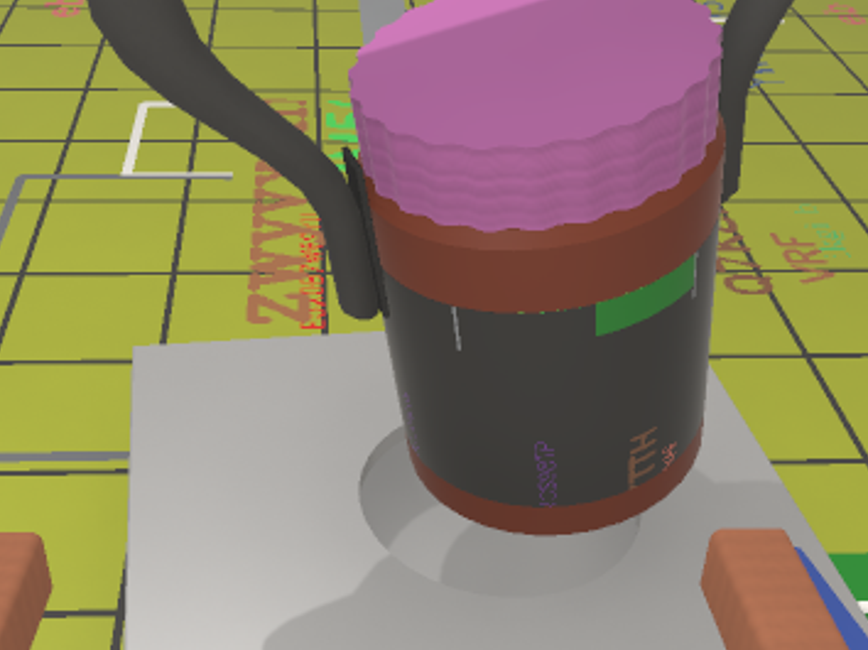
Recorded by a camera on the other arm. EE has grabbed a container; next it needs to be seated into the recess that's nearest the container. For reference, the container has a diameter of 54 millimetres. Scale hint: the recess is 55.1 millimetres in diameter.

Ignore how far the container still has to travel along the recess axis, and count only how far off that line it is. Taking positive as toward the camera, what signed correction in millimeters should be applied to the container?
+2.4 mm
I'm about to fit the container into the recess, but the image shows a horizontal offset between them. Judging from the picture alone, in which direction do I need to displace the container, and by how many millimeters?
Left, 8.1 mm.
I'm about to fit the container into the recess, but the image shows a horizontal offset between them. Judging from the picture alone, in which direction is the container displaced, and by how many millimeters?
Right, 8.1 mm.
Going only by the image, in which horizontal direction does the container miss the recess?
Rightward
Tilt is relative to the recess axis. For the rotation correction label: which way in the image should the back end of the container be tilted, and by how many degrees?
Right, 10°
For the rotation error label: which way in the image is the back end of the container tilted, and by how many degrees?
Left, 10°
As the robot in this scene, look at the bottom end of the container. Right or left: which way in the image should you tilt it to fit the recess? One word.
left
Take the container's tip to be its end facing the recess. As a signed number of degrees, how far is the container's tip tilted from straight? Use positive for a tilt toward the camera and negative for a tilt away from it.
-6°
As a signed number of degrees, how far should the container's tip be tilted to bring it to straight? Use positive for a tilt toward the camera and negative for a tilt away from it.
+6°
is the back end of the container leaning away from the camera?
no
